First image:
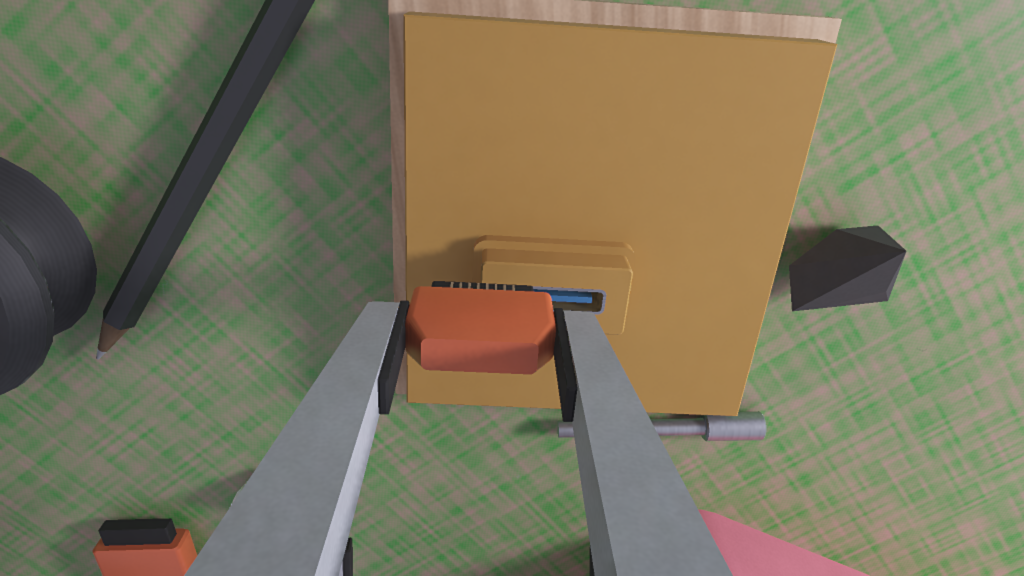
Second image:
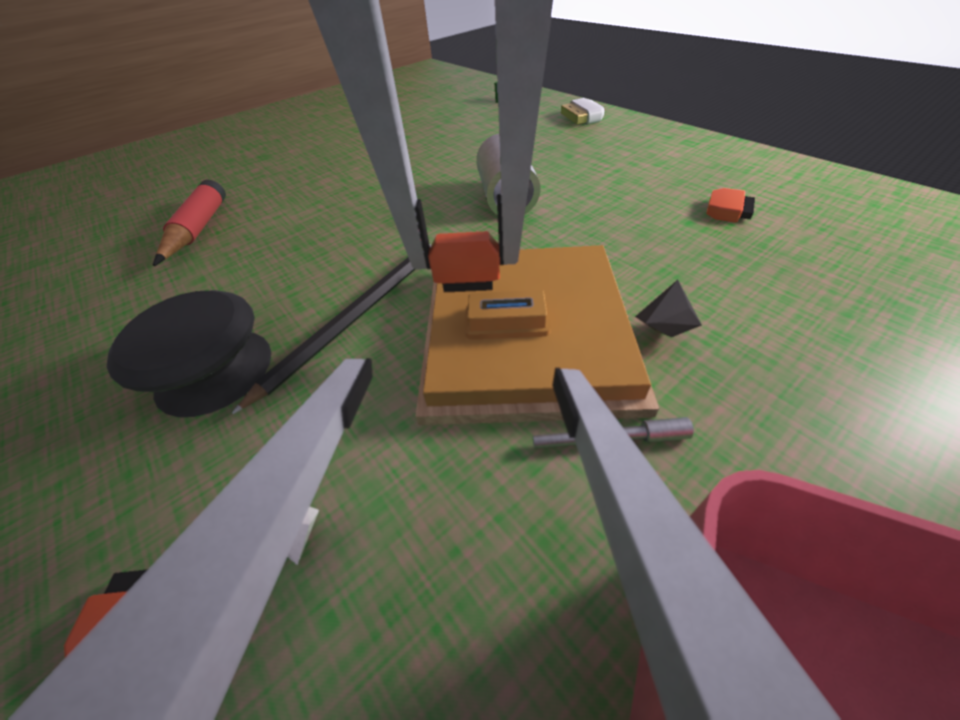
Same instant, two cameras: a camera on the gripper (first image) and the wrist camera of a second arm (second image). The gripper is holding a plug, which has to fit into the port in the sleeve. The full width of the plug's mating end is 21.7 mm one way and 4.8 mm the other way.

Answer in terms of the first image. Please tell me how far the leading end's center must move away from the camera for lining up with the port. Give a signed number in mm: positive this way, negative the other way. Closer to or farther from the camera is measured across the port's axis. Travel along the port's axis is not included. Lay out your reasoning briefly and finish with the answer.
The first image: leading end at (482, 292), port at (554, 299)
The second image: leading end at (468, 288), port at (506, 303)
Let g be the gap along the axis, d the offset away from the first image's camera, and s the offset to the right in the first image
s ≈ -15.8 mm
In the first image it looks -4.1 mm out along the axis: 0.47 g + 0.88 d + 0.1 s = -4.1
In the second image it looks 7.2 mm out along the axis: 0.75 g - 0.65 d + 0.09 s = 7.2
Solving: g = 6.2 mm, d = -6.2 mm
=> 6.2
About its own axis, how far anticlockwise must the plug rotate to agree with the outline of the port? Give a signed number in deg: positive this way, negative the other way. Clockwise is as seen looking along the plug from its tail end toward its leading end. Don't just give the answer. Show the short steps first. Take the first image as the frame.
Across its leading end, its midline runs from (431, 290) to (532, 294)
Matched to the port, that would run from (431, 290) to (532, 294)
So it's rolled about 0°
=> 0
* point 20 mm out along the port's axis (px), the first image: (562, 346)
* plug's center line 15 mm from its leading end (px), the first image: (480, 327)
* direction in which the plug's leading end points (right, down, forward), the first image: [-0.02, -0.45, 0.89]
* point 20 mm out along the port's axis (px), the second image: (505, 266)
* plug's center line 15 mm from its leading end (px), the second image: (465, 259)
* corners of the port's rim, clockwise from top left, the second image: (481, 300), (531, 298), (532, 306), (481, 308)
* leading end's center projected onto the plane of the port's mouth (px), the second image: (469, 299)
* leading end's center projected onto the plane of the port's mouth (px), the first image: (483, 280)
